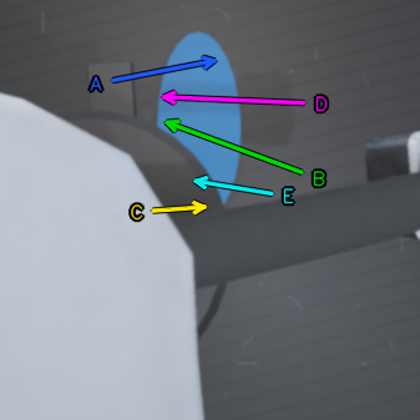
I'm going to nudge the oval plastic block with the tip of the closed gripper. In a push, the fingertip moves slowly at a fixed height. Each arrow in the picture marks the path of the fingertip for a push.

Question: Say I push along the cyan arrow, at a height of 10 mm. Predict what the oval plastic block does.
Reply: It slides, and turns clockwise by about 20° (seen from above).
